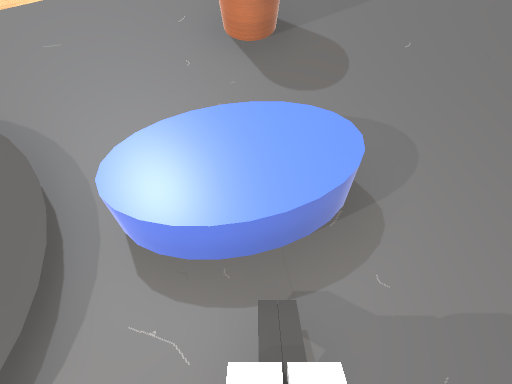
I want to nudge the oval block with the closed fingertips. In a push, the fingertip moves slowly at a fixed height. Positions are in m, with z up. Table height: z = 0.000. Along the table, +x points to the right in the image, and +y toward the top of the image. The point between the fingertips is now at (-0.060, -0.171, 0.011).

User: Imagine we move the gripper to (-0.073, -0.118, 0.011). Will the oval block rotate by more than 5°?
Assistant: No
